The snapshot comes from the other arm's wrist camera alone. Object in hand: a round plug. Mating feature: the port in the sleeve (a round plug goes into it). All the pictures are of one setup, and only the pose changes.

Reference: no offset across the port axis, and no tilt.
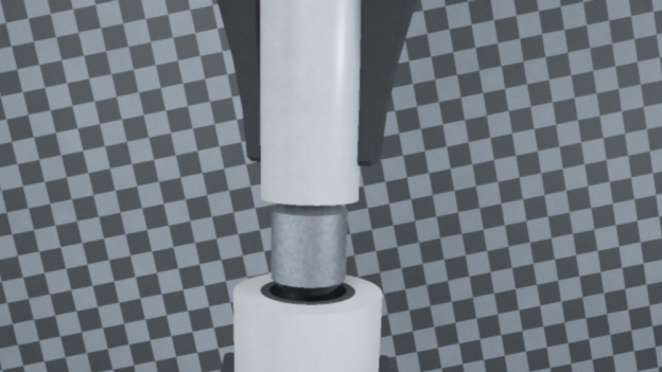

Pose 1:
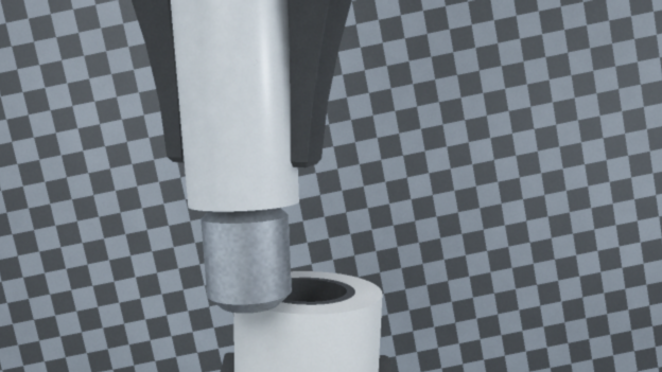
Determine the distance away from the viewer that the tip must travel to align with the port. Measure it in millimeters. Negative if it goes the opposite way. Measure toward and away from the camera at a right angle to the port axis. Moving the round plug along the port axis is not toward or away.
9.6
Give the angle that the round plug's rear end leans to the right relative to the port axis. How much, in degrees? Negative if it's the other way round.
-3
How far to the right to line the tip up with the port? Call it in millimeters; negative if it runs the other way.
8.5

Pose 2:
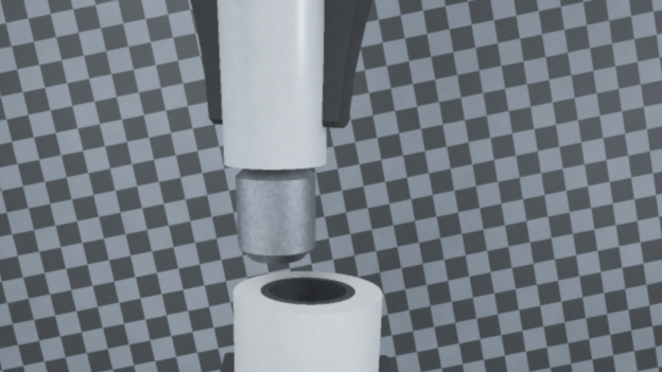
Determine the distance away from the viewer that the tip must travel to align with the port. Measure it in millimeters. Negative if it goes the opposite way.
1.1
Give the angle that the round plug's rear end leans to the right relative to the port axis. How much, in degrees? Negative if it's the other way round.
-1
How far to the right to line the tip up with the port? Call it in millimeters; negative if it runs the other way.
4.8

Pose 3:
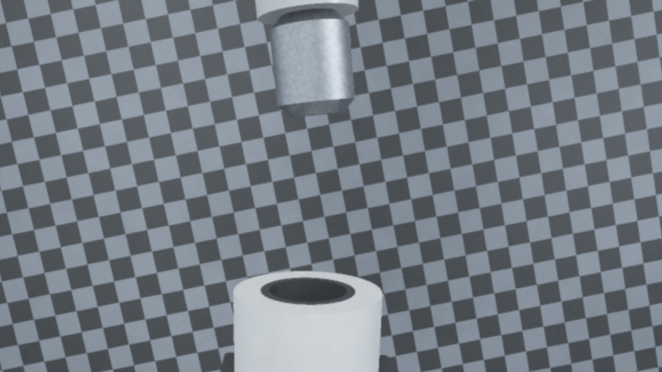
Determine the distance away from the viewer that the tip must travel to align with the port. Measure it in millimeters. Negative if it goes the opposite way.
-3.2
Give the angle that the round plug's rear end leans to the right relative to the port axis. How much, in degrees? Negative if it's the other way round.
-7
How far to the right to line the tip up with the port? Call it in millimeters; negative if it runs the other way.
-0.9

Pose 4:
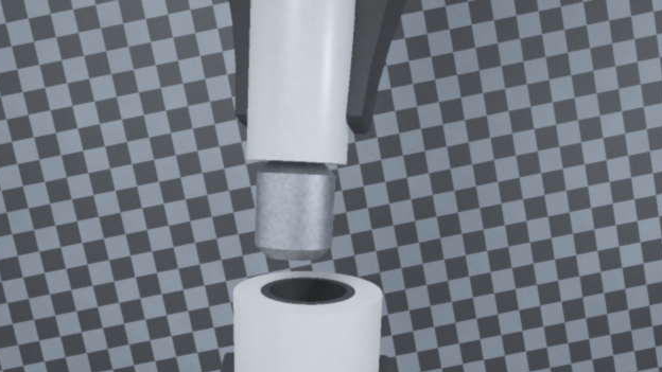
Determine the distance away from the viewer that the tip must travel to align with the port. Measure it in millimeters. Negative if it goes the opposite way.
1.8
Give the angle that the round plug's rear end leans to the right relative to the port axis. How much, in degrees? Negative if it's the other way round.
2
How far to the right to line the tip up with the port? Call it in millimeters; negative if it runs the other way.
2.4

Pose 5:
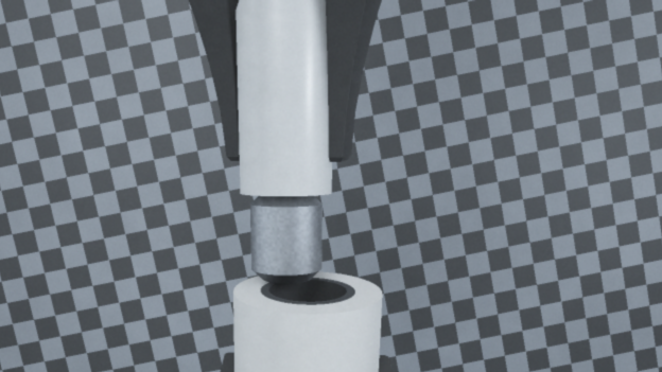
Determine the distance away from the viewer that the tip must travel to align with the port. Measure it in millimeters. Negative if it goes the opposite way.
-5.4
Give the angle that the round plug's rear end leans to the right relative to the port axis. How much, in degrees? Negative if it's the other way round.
-1
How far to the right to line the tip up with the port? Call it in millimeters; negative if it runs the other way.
3.4
